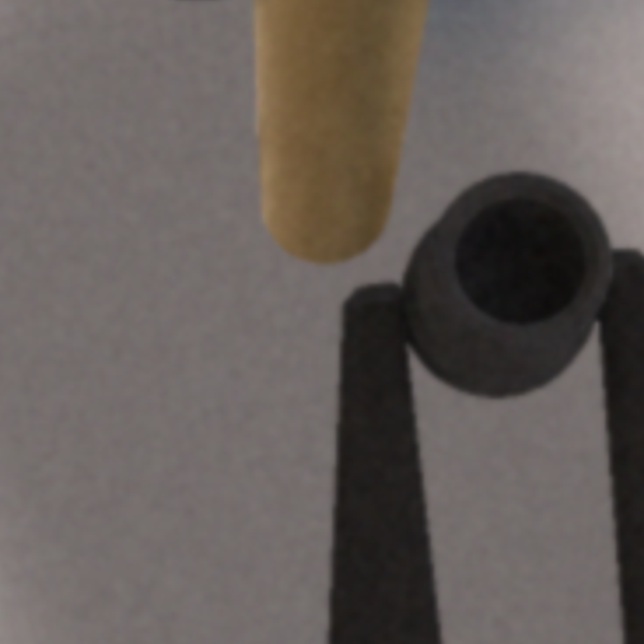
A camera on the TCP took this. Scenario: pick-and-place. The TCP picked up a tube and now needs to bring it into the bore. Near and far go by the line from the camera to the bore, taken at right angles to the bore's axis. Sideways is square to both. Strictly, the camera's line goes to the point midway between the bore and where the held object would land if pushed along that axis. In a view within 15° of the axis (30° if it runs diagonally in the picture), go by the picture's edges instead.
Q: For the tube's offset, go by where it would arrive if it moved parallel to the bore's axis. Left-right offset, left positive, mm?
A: 23 mm
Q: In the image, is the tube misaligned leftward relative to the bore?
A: Yes
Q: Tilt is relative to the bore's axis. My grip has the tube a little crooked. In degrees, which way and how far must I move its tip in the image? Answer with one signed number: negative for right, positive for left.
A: 2°
